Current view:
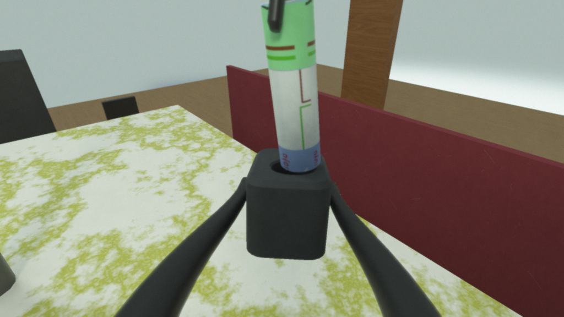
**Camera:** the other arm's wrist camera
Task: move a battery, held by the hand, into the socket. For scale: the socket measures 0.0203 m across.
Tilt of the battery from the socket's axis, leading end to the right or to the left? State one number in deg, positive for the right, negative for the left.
7
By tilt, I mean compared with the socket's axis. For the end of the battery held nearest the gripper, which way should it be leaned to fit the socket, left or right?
right
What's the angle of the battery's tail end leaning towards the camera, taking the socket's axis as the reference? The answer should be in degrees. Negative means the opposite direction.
14
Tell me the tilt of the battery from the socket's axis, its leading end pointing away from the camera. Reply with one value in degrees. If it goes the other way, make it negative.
14
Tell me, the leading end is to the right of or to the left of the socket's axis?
right
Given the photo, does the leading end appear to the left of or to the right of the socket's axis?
right
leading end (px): (300, 161)
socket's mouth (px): (292, 166)
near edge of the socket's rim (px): (292, 174)
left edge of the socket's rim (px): (271, 165)
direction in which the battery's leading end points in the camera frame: [0.11, 0.85, 0.52]
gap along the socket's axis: 2.8 mm
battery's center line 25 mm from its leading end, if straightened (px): (303, 106)
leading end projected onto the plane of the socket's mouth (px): (300, 167)
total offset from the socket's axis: 3.5 mm
